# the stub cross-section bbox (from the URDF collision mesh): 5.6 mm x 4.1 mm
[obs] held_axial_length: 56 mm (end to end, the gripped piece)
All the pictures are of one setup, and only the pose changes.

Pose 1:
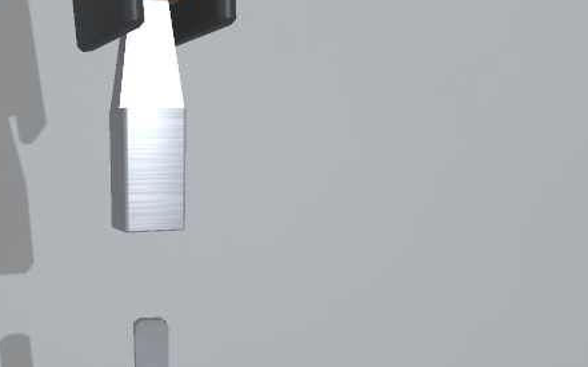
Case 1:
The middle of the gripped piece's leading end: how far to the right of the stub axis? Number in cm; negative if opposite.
0.0

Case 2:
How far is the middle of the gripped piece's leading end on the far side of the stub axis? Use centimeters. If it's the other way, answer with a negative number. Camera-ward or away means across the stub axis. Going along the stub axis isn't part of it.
0.1
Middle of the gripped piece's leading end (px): (147, 228)

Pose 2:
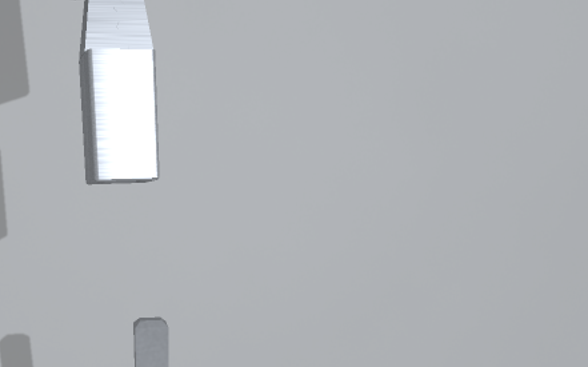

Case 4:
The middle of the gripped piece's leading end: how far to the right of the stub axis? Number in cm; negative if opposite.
-0.4

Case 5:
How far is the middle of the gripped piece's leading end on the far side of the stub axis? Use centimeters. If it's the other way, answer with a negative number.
-0.2
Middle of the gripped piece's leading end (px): (121, 182)

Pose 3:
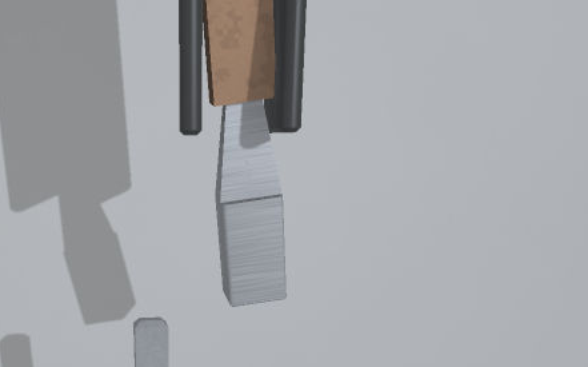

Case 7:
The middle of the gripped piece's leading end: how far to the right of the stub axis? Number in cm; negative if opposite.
1.8

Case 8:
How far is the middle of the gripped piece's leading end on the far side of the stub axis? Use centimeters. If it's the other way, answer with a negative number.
1.3
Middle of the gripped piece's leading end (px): (253, 294)

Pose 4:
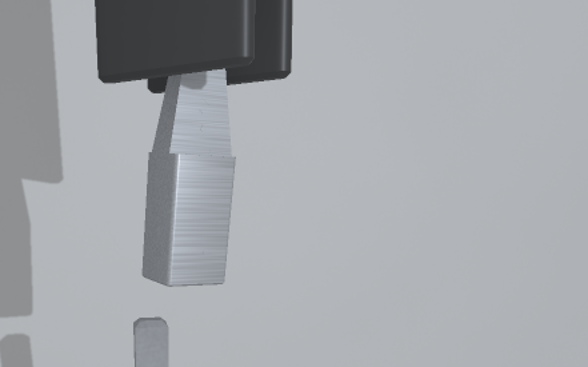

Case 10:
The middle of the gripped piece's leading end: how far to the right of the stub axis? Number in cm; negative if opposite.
0.5

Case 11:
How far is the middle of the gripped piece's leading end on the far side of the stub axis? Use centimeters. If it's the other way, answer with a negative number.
-0.9
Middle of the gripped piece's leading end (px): (182, 280)

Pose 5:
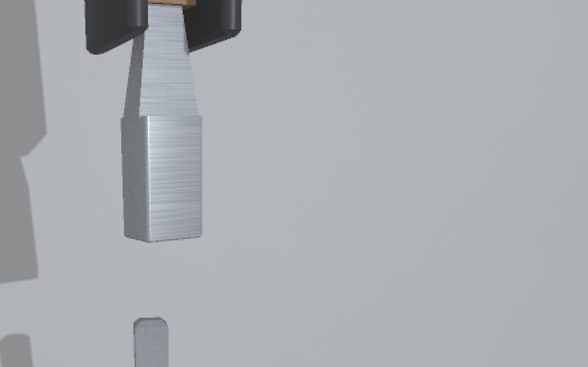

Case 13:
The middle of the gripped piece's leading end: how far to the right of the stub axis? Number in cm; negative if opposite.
0.2

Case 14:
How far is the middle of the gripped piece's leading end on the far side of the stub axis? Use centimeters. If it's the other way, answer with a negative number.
0.0
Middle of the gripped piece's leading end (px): (162, 237)

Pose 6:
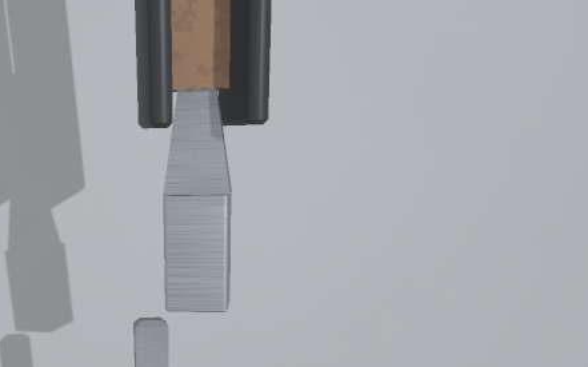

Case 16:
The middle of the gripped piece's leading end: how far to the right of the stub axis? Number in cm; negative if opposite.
0.8
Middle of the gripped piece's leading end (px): (198, 306)

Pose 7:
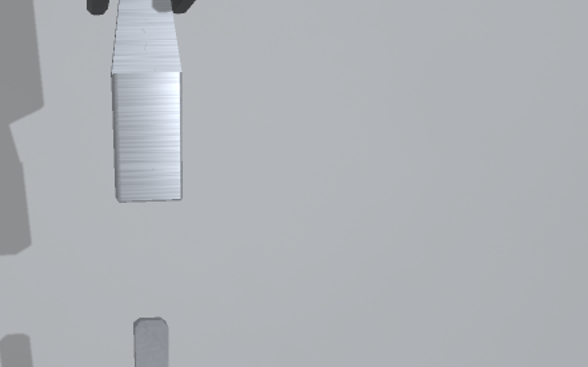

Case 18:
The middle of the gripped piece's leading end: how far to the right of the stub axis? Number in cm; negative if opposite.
0.0

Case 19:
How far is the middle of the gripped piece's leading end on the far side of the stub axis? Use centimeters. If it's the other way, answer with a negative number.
0.0
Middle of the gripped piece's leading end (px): (148, 199)

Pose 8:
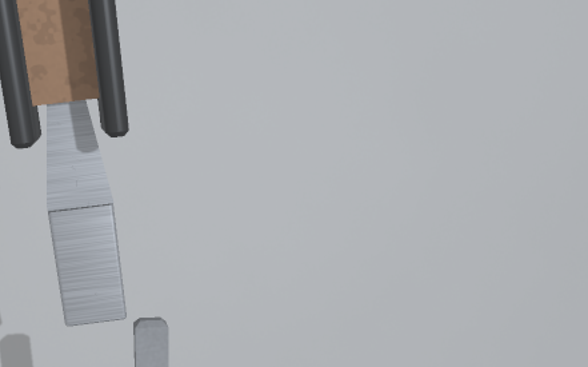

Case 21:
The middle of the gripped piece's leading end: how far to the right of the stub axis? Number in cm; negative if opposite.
-0.9

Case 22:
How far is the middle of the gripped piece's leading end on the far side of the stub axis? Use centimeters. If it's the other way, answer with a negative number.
0.0
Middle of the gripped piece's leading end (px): (95, 315)
